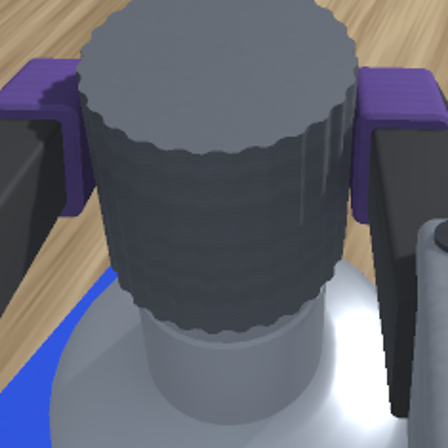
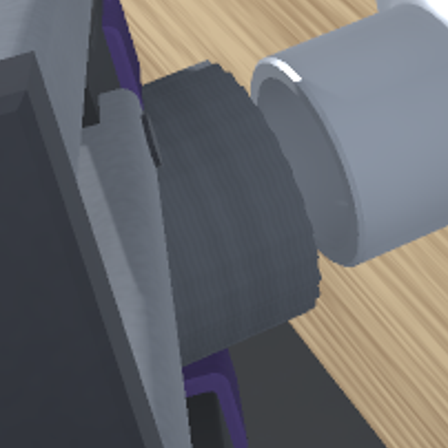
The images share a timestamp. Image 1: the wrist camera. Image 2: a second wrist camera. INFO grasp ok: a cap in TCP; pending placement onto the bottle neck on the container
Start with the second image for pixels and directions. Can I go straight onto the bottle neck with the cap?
Yes. It's lined up and straight, so guide it straight on.
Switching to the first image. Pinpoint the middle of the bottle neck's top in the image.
[231, 260]
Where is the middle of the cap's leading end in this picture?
[228, 229]
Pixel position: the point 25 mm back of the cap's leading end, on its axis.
[220, 74]
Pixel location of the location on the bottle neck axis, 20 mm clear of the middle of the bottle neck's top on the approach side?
[226, 148]
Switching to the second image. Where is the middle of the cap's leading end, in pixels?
[252, 185]
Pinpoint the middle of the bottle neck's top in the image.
[301, 163]
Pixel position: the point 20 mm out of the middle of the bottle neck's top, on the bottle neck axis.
[134, 233]
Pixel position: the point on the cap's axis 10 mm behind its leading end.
[168, 220]
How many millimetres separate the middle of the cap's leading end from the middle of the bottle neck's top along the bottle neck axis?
6.1 mm
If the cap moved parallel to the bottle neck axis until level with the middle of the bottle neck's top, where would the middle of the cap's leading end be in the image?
[302, 165]
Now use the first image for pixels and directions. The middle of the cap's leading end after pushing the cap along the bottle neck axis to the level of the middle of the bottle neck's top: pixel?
[230, 261]
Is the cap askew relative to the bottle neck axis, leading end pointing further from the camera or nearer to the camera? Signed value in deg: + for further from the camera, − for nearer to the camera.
0
